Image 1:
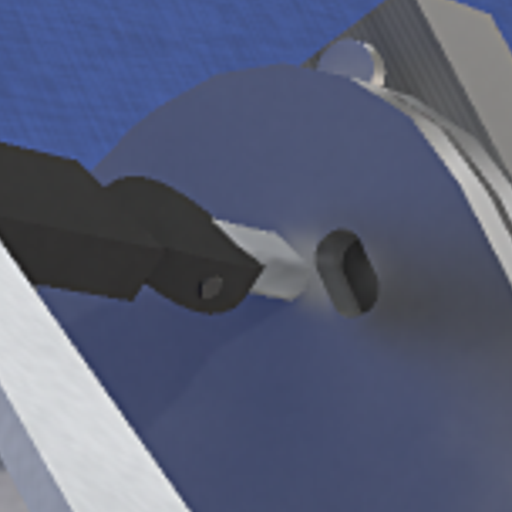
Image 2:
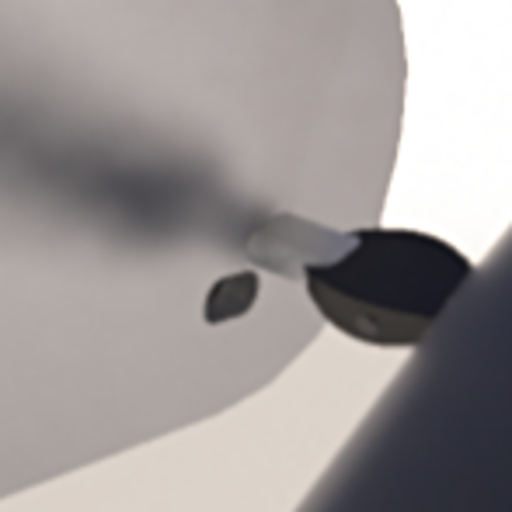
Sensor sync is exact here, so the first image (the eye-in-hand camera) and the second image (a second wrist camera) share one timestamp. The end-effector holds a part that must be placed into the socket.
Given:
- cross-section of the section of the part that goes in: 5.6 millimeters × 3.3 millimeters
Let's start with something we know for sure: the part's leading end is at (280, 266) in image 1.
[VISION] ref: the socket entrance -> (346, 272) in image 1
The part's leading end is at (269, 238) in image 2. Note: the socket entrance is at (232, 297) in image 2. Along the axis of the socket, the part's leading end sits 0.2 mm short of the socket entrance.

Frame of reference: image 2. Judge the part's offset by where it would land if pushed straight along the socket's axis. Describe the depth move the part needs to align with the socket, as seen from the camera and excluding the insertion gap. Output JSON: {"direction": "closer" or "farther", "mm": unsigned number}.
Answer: {"direction": "closer", "mm": 1}
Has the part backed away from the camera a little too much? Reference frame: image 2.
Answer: Yes
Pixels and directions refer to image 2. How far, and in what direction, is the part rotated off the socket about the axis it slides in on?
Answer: 22 degrees counterclockwise
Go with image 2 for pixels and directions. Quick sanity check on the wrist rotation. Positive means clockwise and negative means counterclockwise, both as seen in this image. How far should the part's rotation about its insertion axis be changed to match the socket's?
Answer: 22°
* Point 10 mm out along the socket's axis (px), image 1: (260, 254)
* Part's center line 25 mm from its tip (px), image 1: (46, 217)
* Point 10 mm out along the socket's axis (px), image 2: (337, 338)
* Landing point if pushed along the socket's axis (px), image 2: (267, 237)
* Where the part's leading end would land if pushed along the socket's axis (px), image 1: (281, 266)
